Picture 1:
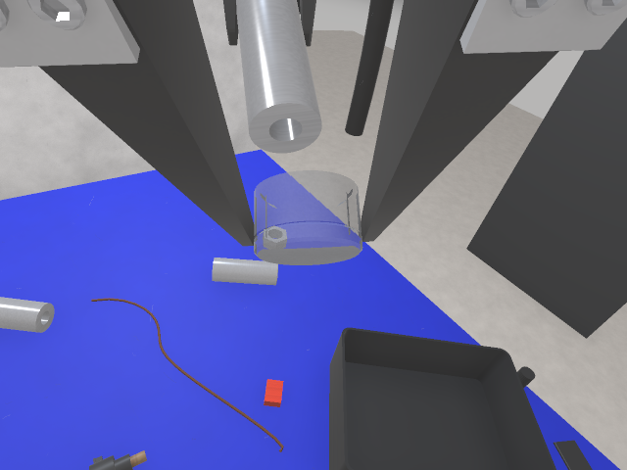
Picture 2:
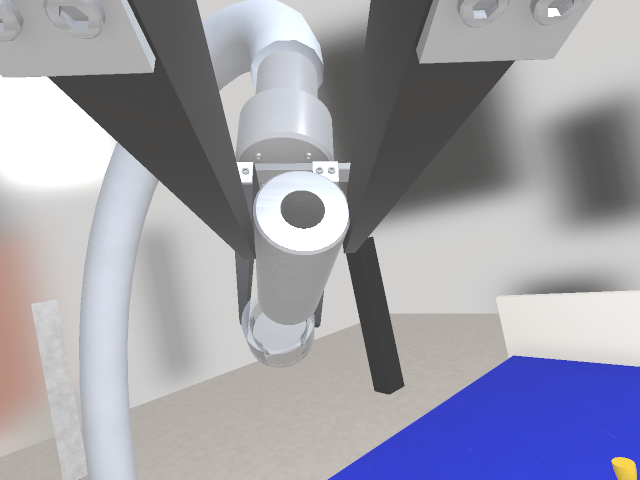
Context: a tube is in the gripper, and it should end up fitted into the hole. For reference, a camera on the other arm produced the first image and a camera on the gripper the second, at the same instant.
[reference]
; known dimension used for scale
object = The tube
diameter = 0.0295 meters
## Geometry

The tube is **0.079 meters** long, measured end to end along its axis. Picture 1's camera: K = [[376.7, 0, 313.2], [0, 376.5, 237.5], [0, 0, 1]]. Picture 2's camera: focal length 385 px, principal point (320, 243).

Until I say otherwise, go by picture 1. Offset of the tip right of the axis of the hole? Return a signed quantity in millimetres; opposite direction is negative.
-7.3
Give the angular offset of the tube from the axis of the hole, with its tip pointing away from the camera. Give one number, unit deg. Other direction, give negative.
-8.5
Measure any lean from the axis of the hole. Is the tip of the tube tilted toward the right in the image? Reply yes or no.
yes
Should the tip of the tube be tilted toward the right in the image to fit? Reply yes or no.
no
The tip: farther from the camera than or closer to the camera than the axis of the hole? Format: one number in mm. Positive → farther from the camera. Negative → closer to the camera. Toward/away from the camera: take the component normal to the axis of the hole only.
0.5
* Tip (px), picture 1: (285, 130)
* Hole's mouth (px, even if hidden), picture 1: (306, 193)
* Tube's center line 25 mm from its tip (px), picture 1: (278, 84)
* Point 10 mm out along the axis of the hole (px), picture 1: (305, 169)
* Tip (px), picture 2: (288, 294)
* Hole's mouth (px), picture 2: (278, 318)
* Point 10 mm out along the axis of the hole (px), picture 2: (276, 310)
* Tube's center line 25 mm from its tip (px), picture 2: (291, 275)
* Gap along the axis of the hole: 27.7 mm
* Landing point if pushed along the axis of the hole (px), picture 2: (291, 318)
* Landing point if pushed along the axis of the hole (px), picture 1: (287, 194)
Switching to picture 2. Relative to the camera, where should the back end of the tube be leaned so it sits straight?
Away from the camera
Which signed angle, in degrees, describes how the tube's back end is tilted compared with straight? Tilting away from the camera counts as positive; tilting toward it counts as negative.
-9.3°
